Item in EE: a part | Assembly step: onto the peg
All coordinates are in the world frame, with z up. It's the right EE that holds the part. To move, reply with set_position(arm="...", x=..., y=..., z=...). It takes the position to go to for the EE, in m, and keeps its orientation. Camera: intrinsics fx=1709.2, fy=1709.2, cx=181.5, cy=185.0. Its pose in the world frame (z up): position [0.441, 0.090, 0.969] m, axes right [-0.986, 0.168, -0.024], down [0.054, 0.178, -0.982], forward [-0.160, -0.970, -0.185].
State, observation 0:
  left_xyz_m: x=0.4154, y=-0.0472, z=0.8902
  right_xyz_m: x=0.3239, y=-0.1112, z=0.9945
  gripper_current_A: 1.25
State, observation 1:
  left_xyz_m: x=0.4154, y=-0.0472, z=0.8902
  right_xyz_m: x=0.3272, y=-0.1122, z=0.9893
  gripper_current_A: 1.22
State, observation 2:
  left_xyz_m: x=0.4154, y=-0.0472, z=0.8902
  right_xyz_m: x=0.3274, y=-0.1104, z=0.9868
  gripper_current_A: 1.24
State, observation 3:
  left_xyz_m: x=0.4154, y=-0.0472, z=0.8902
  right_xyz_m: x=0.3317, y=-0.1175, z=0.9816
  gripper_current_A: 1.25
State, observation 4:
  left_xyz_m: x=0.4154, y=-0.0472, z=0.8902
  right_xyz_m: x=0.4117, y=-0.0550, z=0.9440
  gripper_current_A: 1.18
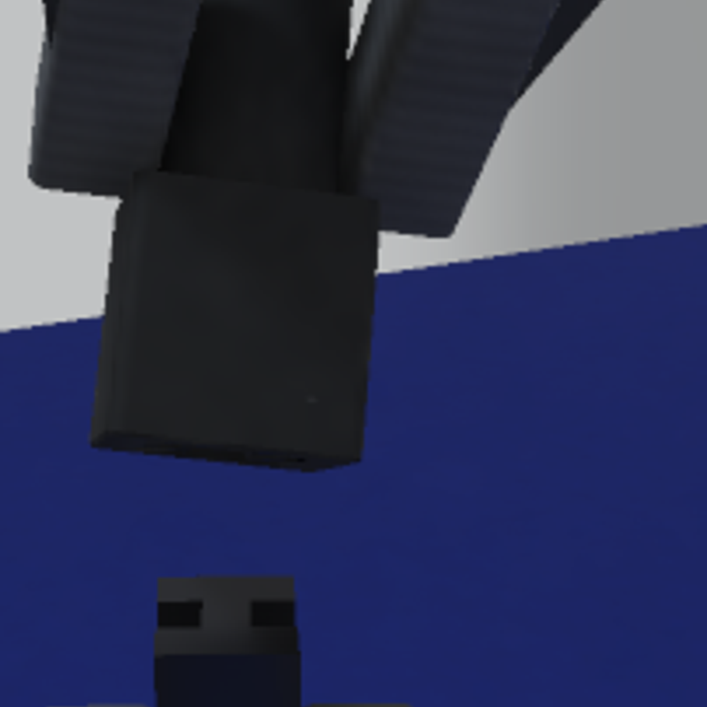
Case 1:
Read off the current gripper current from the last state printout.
1.18 A
